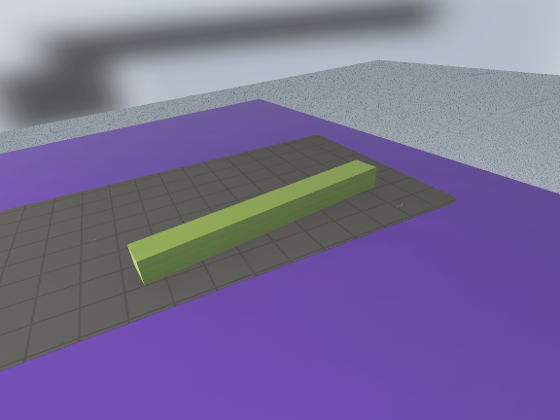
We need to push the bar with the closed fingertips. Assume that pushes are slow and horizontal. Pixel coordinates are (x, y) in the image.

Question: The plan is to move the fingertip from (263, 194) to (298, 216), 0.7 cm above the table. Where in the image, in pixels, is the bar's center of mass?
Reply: (269, 211)

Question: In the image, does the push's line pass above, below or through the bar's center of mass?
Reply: Above it

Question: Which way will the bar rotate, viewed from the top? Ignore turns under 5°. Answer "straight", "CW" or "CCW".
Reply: CW
